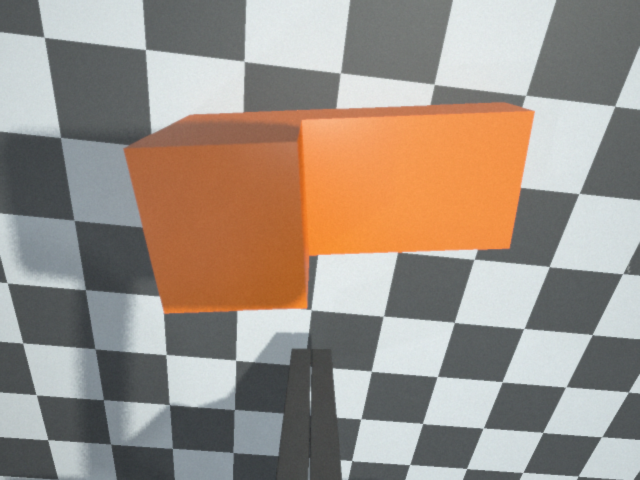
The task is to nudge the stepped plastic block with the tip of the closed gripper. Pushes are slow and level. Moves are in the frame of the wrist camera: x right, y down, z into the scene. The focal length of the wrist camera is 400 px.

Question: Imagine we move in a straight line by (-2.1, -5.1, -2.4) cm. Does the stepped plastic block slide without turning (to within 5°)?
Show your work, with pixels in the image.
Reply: The push goes from (310, 372) to (213, 181).
In the image, it goes mostly up.
The center of mass is at (314, 190).
The push's line passes left of the center of mass.
Pushing up, left of the center of mass, turns it clockwise.
Answer: No
